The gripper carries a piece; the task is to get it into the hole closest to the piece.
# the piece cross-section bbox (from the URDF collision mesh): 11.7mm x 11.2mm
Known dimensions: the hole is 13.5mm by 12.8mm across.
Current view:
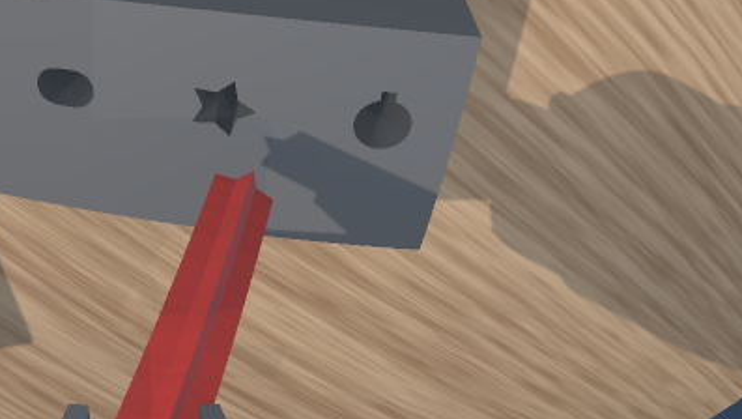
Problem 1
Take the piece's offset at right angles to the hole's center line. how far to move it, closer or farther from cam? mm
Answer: closer, 5.9 mm
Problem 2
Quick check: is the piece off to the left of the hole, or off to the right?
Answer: It's off to the right.
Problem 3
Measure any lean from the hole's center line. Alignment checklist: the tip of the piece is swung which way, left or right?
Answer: right
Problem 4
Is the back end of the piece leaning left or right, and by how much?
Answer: Left, 6°
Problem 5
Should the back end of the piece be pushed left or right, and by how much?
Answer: Right, 6°
